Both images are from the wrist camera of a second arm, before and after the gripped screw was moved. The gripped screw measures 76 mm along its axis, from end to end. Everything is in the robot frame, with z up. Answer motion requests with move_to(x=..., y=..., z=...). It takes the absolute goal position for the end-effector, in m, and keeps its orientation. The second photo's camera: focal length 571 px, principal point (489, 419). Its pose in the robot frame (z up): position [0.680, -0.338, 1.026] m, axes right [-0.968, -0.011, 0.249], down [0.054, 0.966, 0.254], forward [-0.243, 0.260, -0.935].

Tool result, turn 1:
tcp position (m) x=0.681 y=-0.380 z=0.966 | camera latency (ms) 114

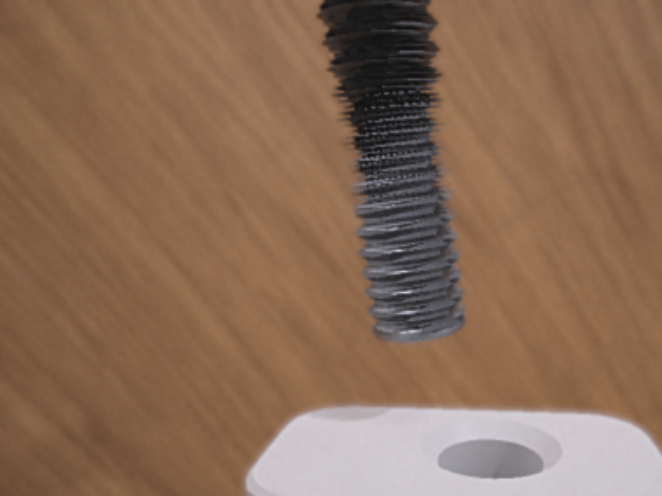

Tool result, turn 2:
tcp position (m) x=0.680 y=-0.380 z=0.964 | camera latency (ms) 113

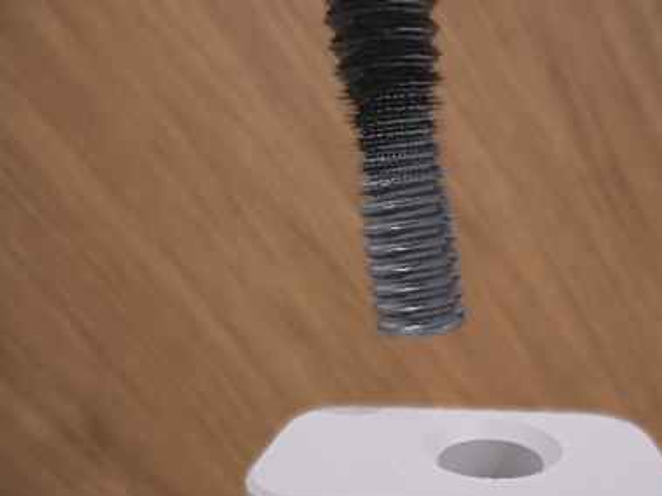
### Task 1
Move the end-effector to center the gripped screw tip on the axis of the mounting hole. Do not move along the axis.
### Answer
move_to(x=0.673, y=-0.379, z=0.976)
